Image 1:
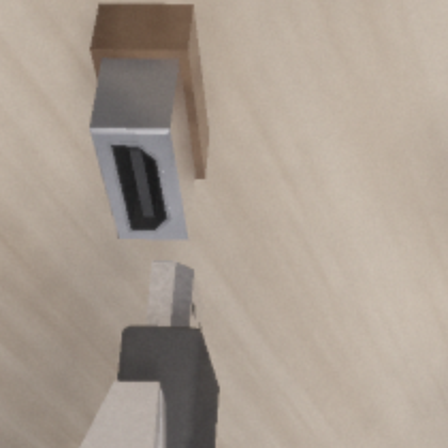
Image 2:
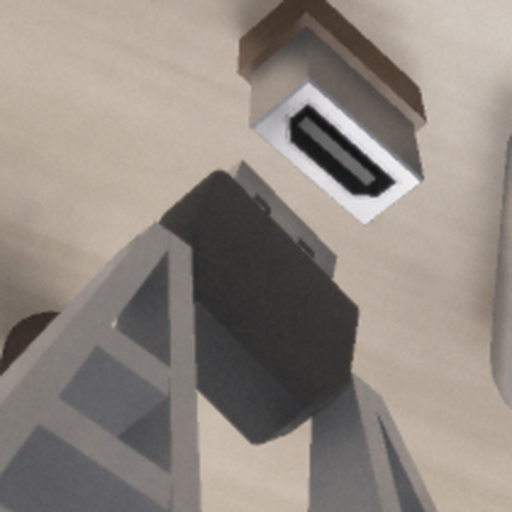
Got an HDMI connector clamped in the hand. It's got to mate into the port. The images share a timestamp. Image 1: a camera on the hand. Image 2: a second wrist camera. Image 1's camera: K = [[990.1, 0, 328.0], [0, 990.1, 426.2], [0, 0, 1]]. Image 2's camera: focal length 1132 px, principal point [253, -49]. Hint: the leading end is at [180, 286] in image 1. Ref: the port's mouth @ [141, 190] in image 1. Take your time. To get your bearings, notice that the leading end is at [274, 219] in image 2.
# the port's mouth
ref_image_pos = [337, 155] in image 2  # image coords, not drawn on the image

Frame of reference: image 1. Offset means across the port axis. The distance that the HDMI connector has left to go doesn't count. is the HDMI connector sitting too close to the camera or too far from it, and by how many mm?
too far from the camera, 3.4 mm

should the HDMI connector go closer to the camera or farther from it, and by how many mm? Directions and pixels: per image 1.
closer to the camera, 3.4 mm

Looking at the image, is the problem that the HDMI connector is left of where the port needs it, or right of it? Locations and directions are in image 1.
It's right of it.

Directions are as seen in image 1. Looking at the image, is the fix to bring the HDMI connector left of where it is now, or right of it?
The fix is to bring it left.

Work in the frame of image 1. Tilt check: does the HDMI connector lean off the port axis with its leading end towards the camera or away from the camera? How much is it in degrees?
towards, 13°

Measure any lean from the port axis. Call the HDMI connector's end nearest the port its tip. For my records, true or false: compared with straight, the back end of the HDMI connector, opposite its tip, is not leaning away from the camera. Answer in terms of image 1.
False

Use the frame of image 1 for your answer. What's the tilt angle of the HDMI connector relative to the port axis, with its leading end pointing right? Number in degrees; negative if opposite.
-1

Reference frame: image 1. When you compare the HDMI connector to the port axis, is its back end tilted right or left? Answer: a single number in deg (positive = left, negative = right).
-1
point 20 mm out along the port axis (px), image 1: [123, 323]
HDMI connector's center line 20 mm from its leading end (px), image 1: [167, 447]
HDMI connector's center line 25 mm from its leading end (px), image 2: [229, 360]
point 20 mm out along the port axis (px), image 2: [346, 276]
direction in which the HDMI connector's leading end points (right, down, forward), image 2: [0.17, -0.23, 0.96]
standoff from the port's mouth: 11.1 mm
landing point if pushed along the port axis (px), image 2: [275, 157]
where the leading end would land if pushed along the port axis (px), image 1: [188, 216]

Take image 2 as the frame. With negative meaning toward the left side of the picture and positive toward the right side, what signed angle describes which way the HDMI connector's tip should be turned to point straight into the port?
-8°

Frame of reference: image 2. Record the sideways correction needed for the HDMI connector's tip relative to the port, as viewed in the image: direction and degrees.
Left, 8°
